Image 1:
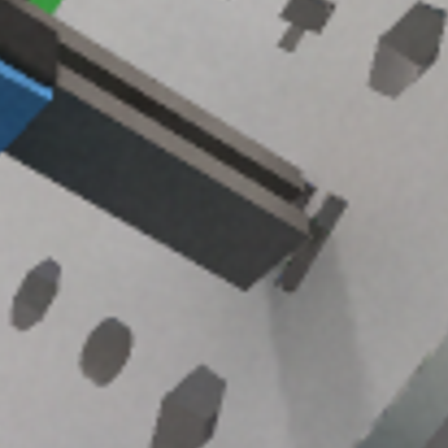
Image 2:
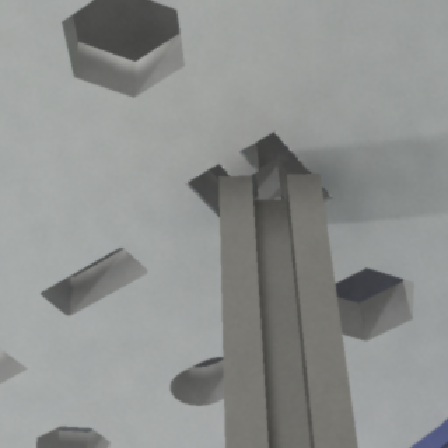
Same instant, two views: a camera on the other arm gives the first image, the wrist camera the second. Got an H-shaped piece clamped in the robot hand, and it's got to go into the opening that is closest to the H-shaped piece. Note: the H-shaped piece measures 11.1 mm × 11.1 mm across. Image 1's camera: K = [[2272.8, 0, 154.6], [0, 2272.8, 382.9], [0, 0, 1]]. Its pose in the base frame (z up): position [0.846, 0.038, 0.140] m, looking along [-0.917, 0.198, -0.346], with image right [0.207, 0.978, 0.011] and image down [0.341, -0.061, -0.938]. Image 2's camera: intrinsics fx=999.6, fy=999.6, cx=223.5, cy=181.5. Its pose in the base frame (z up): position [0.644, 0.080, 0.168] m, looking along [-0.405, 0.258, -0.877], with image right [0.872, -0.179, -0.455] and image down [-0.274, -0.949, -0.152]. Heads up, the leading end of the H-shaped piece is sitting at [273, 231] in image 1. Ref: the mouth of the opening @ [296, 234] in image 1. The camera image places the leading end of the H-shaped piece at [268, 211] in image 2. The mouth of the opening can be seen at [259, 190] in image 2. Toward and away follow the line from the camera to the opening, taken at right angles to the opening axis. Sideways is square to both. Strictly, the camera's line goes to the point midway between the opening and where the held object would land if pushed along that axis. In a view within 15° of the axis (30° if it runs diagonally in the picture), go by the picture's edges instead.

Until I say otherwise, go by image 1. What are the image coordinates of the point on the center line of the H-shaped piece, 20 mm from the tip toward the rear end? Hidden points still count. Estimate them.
[139, 150]
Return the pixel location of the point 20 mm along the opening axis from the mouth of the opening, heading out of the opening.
[166, 156]
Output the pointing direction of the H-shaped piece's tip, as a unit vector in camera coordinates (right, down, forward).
[0.77, 0.41, 0.48]
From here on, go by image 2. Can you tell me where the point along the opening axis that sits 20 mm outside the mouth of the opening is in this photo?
[274, 320]
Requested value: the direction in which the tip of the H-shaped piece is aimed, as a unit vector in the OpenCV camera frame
[-0.02, -0.66, 0.75]
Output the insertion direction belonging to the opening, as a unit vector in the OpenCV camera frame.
[-0.05, -0.65, 0.76]
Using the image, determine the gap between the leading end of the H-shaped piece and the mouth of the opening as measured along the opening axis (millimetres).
3.1
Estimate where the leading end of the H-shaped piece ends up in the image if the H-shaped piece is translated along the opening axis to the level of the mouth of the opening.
[266, 194]
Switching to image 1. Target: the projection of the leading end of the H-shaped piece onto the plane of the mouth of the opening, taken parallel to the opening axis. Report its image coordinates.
[293, 242]
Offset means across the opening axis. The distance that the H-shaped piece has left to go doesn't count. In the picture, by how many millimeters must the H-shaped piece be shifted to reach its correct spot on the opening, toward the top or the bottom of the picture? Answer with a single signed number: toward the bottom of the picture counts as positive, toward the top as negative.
-1.0 mm
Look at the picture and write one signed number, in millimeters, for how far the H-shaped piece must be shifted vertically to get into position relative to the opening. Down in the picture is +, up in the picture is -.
-1.0 mm
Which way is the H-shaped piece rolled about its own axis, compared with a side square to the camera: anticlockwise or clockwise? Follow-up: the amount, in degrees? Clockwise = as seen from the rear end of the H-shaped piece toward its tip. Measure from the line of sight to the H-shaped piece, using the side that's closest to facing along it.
34 degrees clockwise
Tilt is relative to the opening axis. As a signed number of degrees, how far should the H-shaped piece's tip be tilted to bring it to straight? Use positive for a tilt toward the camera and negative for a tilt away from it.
-2°
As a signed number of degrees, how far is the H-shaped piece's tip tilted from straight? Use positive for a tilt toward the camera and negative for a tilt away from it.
+2°
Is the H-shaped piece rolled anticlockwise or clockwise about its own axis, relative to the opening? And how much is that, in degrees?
34 degrees clockwise
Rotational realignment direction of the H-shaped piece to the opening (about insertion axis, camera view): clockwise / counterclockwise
counterclockwise
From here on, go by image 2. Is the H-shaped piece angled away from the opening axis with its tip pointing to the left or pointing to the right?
right
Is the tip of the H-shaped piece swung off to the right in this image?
Yes.
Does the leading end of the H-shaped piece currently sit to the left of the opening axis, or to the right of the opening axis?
right
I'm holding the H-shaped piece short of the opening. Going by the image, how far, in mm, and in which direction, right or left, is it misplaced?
0.8 mm, right
